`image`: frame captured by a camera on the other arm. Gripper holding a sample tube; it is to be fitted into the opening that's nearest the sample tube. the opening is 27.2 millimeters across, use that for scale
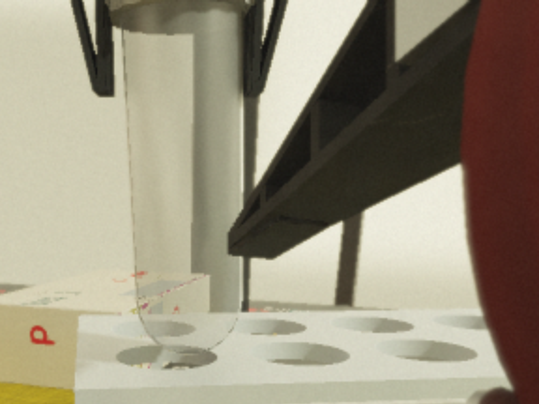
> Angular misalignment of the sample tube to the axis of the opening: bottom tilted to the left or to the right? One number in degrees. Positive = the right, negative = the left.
2

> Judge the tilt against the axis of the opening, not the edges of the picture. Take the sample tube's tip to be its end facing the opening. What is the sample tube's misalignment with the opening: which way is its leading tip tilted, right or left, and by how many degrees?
Right, 2 degrees

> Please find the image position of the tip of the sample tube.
[190, 352]

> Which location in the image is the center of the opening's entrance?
[166, 356]

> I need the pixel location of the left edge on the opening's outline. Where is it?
[115, 355]

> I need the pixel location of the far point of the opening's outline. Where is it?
[167, 344]

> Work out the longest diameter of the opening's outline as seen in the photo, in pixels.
102

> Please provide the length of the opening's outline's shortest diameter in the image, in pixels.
25

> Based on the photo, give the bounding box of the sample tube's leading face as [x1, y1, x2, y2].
[179, 350, 200, 355]

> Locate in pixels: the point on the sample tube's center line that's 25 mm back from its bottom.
[187, 252]

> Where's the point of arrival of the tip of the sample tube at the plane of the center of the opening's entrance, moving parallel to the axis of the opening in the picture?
[190, 360]
